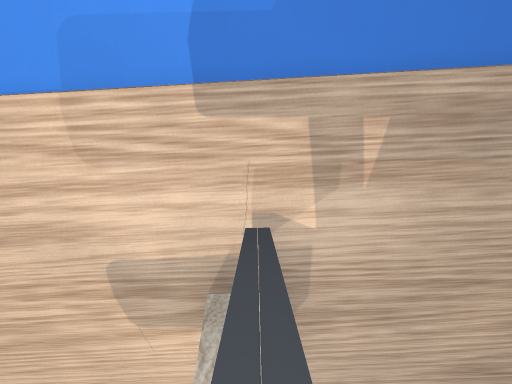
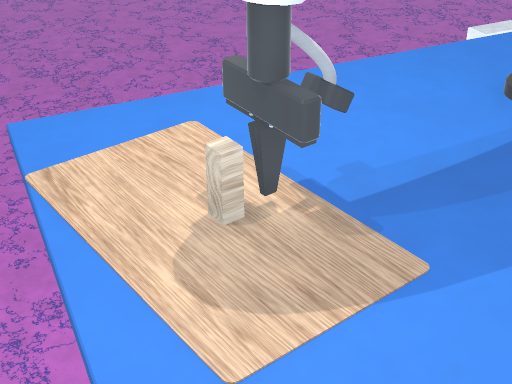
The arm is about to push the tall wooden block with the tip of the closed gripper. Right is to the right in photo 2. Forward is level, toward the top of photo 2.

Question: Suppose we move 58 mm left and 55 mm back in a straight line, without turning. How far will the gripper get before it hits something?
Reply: About 21 mm
